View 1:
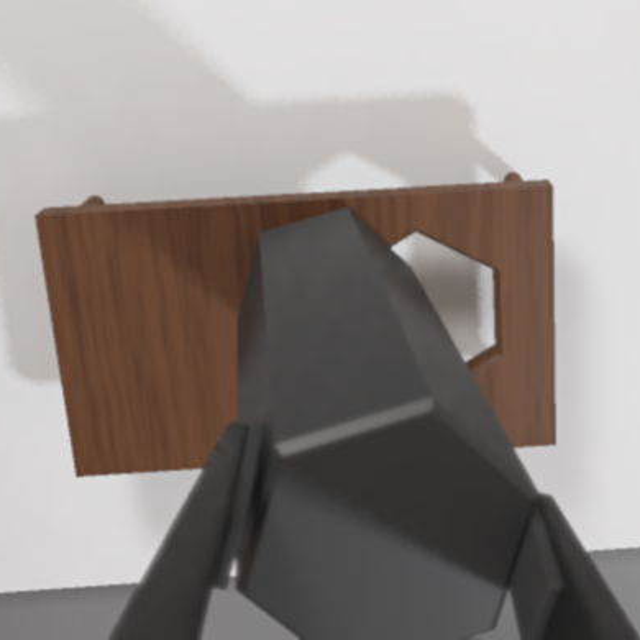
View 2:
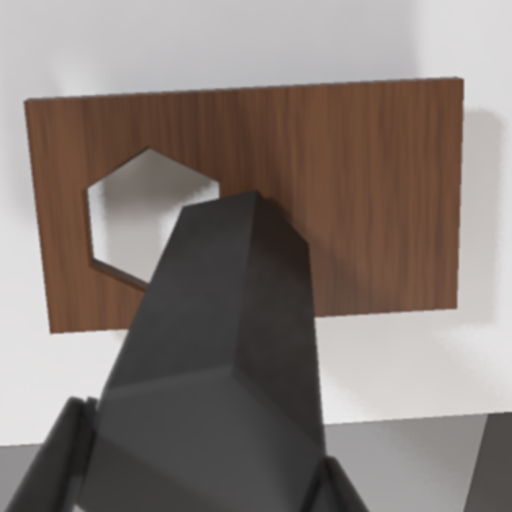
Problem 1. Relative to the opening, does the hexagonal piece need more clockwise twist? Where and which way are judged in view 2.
No.
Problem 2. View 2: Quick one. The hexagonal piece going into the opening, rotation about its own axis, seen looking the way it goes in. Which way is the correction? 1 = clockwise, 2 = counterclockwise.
2
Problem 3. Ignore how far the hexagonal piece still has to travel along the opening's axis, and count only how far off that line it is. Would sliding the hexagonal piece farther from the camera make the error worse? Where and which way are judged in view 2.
Yes
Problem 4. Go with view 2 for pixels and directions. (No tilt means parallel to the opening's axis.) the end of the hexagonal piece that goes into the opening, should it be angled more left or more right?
left
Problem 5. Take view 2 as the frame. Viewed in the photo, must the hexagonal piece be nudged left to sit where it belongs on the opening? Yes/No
Yes
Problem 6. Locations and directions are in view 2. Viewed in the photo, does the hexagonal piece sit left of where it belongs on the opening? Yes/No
No
